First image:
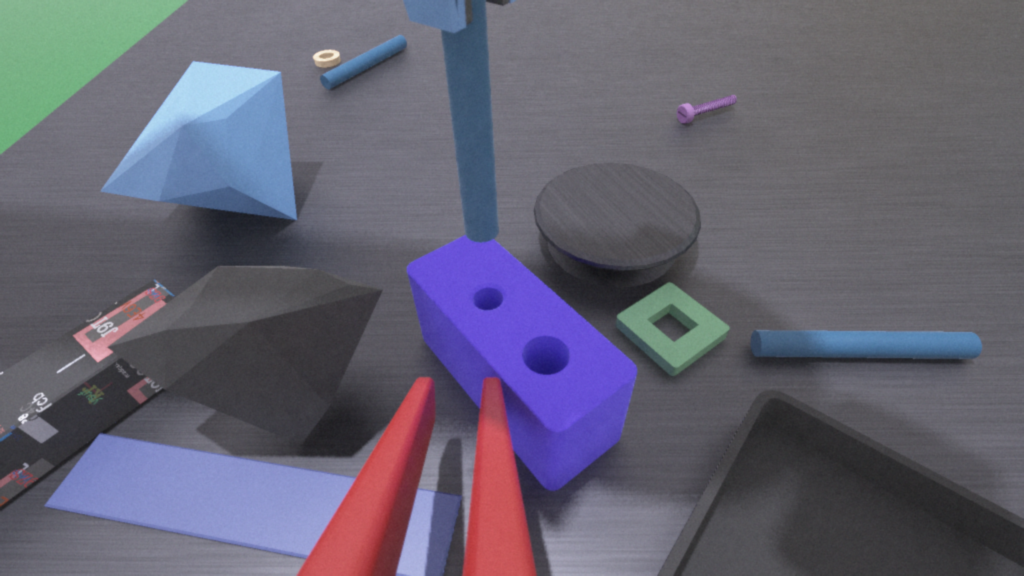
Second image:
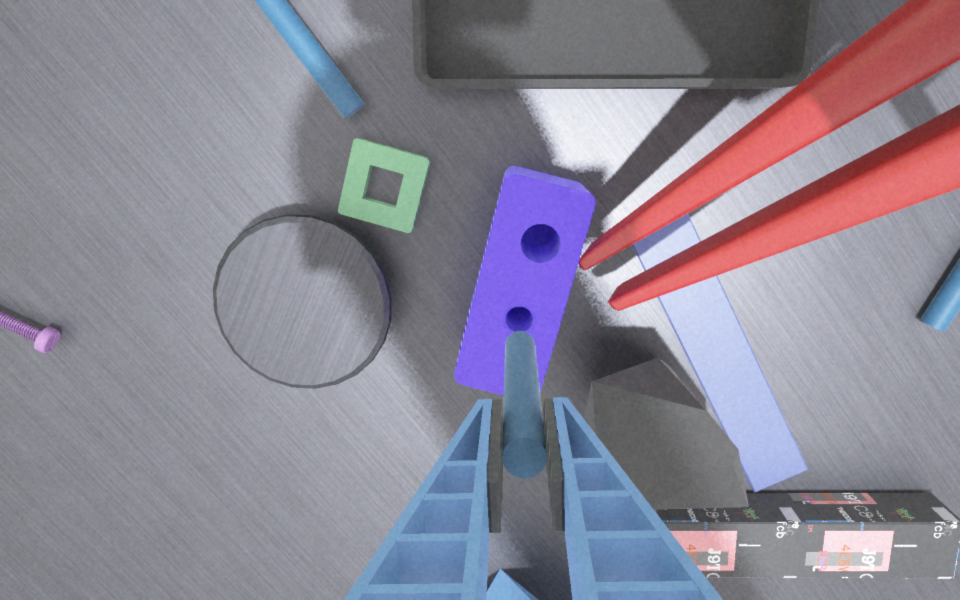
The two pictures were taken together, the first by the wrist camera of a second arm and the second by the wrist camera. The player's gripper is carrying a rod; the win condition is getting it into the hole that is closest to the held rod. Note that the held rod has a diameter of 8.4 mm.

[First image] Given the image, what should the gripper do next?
It's lined up and straight, so guide it straight in.
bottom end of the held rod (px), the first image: x=481, y=231
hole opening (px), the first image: x=487, y=296
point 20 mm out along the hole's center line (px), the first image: x=483, y=243
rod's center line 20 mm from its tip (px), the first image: x=475, y=162
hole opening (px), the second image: x=519, y=320
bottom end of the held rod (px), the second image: x=520, y=345
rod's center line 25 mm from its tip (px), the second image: x=521, y=377
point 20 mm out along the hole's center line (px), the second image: x=519, y=340
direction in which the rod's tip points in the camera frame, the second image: [0.04, -0.26, 0.97]
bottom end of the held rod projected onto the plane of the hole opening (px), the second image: x=519, y=320
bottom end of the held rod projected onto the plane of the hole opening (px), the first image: x=487, y=296
